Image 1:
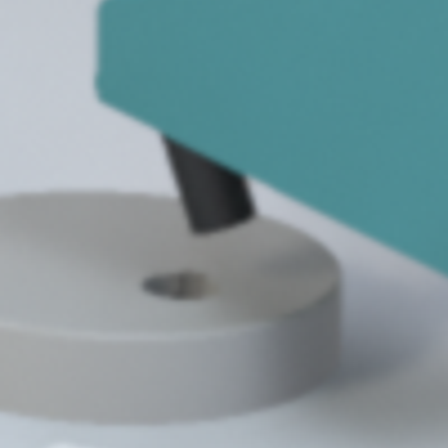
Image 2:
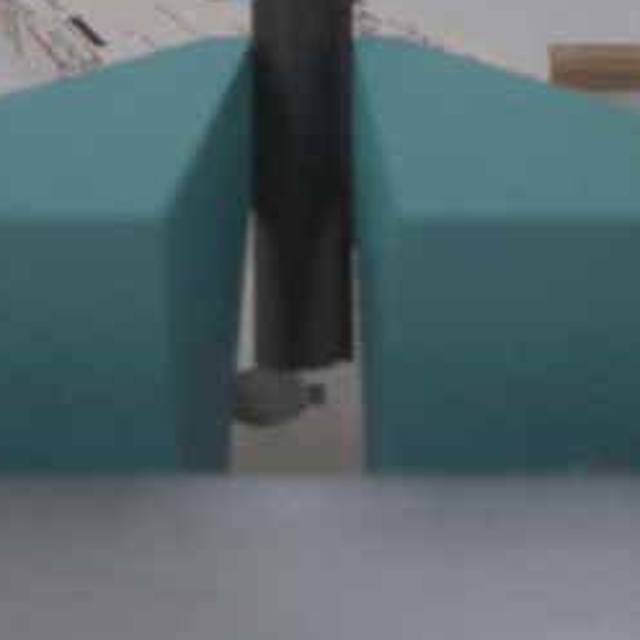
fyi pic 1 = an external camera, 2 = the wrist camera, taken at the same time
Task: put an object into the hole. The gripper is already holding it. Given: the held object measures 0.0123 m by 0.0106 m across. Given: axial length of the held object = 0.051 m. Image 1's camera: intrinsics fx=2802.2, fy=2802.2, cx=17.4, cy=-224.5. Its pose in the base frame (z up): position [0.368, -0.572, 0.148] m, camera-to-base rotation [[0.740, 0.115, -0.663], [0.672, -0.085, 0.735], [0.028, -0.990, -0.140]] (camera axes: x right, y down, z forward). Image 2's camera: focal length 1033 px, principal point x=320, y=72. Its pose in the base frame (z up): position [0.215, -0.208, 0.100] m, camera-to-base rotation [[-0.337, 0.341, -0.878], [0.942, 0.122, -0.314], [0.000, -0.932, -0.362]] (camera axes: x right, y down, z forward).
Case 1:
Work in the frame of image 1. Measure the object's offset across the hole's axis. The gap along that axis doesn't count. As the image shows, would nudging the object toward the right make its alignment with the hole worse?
Yes
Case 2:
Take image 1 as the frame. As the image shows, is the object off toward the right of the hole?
Yes
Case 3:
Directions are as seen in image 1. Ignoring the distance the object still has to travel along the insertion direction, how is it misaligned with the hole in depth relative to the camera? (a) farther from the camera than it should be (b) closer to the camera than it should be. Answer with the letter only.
a
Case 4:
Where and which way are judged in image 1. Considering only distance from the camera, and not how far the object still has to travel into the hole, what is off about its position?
It is too far from the camera
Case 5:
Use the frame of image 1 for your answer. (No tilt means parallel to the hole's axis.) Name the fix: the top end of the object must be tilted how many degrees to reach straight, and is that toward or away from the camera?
6 degrees toward the camera
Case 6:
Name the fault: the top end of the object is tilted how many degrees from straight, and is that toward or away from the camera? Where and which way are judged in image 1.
6 degrees away from the camera
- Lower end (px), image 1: x=225, y=223
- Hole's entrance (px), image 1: x=180, y=286
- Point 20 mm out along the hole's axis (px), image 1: x=185, y=158
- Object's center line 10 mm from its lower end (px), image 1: x=204, y=160
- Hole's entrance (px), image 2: x=264, y=395
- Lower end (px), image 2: x=296, y=359
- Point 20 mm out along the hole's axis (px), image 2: x=261, y=259
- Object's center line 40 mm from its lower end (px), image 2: x=294, y=26
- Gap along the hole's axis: 9.4 mm
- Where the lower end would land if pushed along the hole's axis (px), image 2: x=297, y=422
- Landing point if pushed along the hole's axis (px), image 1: x=222, y=283
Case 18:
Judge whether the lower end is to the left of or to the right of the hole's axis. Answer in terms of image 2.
Right
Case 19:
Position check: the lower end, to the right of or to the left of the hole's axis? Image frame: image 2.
Right
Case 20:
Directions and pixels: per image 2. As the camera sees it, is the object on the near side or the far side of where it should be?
the near side
